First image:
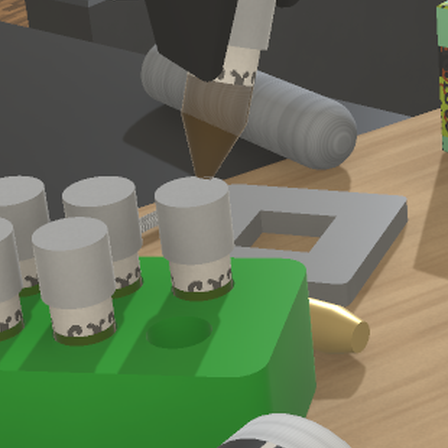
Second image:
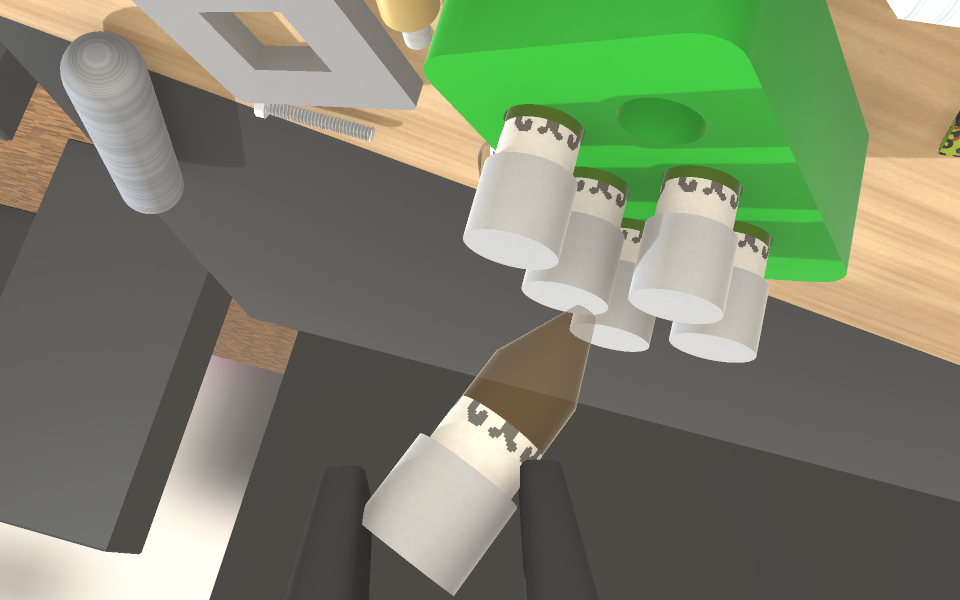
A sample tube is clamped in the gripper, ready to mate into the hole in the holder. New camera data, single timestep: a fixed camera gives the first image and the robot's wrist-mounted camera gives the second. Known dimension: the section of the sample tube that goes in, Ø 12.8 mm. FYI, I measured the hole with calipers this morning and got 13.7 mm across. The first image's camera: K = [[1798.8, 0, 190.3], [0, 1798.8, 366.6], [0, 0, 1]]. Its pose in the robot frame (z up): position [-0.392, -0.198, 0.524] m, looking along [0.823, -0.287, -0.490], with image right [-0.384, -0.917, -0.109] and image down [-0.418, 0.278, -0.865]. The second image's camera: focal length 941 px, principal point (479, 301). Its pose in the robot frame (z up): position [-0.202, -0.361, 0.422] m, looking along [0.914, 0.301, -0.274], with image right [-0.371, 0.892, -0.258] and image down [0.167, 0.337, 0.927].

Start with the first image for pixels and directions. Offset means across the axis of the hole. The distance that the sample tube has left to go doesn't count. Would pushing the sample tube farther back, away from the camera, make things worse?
No
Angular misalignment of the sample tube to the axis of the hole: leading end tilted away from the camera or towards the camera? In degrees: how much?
towards, 15°
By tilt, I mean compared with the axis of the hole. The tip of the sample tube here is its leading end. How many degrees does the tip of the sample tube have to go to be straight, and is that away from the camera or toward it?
15°, away from the camera
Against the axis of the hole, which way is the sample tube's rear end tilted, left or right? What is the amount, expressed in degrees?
right, 16°
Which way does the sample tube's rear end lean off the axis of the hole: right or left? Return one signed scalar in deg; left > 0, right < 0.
-16
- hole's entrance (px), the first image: (178, 332)
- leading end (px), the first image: (203, 177)
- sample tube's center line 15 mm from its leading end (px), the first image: (217, 100)
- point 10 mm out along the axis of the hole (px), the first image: (173, 288)
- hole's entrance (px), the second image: (660, 122)
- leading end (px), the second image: (586, 312)
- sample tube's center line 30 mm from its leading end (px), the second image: (449, 495)
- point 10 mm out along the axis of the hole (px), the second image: (647, 181)
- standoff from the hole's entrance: 34 mm
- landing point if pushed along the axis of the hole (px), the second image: (640, 89)
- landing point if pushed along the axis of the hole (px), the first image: (221, 333)
